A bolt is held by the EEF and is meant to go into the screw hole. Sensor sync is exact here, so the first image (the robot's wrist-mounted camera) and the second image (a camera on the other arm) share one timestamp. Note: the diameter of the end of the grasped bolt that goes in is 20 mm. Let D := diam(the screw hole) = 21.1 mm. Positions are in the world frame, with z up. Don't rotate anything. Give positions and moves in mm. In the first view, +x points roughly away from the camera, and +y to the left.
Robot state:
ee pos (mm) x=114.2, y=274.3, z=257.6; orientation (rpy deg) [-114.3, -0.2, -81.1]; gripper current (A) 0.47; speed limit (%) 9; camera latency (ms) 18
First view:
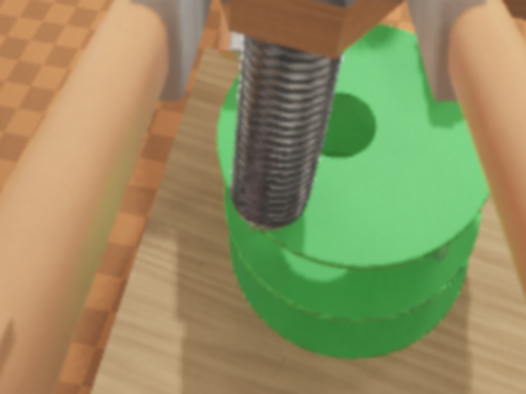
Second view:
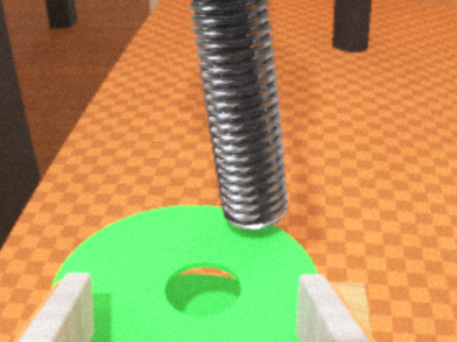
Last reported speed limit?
9%
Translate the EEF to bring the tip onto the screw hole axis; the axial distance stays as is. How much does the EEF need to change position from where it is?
x=26.3, y=-13.4, z=0.0
